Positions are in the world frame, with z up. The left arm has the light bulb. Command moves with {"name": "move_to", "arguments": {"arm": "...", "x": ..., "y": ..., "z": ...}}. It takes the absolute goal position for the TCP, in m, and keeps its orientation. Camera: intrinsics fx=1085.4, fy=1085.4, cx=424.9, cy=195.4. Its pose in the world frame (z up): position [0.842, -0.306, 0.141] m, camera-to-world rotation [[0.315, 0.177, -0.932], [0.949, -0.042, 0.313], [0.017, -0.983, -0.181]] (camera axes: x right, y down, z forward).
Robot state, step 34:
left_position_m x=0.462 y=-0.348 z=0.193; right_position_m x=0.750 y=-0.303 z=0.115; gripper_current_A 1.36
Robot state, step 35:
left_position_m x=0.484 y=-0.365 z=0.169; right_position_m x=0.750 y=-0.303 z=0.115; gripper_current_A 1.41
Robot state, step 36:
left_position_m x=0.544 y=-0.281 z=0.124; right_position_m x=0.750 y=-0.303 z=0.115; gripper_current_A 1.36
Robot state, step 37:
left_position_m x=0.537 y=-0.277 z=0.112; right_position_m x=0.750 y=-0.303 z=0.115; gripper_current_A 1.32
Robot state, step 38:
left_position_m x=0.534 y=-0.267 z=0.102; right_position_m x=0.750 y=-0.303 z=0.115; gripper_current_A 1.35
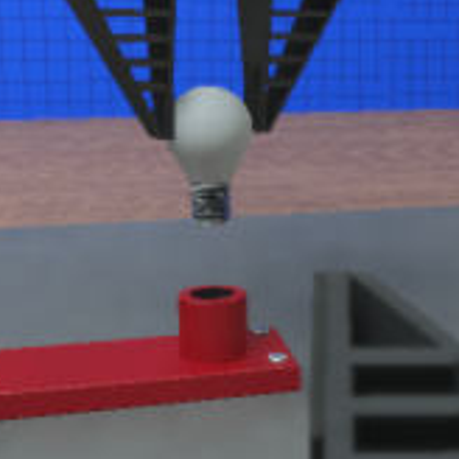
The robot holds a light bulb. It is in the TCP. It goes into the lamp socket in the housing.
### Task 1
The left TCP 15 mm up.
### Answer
{"name": "move_to", "arguments": {"arm": "left", "x": 0.534, "y": -0.267, "z": 0.117}}

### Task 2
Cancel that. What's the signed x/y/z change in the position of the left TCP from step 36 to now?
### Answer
x=-0.010 y=0.014 z=-0.022

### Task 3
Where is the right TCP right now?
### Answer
x=0.750 y=-0.303 z=0.115
